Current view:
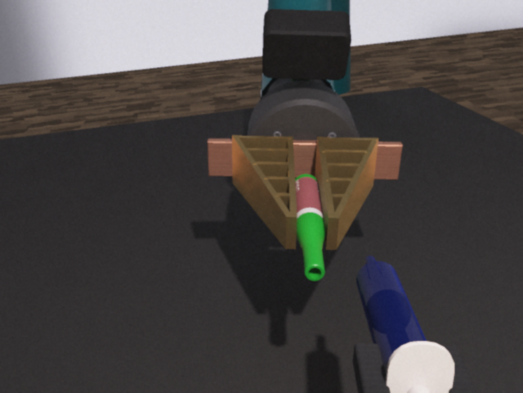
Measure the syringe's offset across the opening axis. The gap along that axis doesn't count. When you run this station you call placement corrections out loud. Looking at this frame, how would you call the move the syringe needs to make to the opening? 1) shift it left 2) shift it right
1
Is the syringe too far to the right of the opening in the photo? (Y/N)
Y
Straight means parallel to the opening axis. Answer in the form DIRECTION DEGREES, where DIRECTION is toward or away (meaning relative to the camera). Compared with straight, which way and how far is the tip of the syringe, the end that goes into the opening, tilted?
away 8
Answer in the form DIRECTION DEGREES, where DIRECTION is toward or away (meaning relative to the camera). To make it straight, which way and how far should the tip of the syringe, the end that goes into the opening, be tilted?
toward 8
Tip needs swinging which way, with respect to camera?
Toward the camera.
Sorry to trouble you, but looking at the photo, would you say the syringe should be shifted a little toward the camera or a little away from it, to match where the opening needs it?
away
